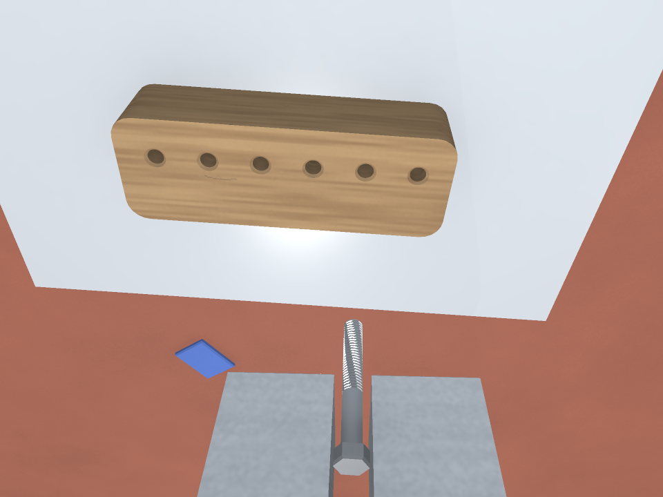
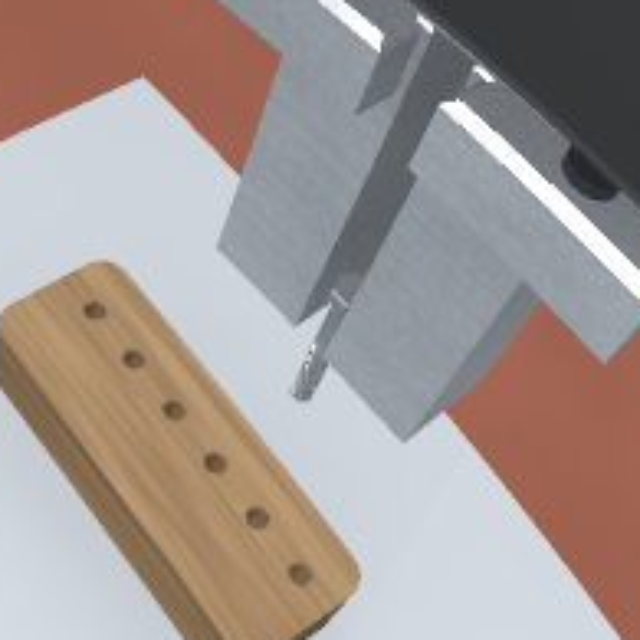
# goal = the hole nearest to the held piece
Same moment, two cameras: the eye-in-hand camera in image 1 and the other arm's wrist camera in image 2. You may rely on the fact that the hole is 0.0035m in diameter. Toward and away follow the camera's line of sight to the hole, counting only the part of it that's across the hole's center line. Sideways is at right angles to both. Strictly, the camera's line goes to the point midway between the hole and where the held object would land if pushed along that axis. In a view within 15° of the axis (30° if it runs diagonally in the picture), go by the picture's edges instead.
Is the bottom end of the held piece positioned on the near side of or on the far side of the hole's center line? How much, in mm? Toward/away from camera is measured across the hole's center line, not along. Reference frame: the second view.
2.1 mm to the near side
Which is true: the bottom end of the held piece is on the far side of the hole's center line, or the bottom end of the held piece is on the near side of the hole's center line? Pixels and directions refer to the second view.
near side
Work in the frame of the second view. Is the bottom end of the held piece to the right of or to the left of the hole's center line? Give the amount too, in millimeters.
3.2 mm left
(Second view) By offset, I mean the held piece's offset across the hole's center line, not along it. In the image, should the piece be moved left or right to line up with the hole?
Right
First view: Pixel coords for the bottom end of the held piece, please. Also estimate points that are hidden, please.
[353, 324]
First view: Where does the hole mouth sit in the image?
[365, 172]
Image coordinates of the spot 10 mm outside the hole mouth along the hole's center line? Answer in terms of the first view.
[365, 199]
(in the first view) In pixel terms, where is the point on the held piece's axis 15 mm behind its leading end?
[352, 405]
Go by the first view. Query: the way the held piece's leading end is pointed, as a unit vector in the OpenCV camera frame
[0.04, -0.65, 0.76]
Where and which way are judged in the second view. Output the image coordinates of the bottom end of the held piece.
[301, 392]
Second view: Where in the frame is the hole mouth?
[258, 516]
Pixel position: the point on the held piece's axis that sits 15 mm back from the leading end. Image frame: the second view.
[332, 331]
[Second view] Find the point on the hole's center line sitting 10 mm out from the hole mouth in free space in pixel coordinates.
[273, 490]
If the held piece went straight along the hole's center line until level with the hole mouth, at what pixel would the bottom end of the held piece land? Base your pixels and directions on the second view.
[235, 517]
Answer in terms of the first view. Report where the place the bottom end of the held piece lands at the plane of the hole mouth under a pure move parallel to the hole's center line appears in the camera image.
[355, 184]
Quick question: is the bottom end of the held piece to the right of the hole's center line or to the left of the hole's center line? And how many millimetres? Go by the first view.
2.2 mm left
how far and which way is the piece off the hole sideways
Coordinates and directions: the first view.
2.2 mm left
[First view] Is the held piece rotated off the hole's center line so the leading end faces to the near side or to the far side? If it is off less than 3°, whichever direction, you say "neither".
neither
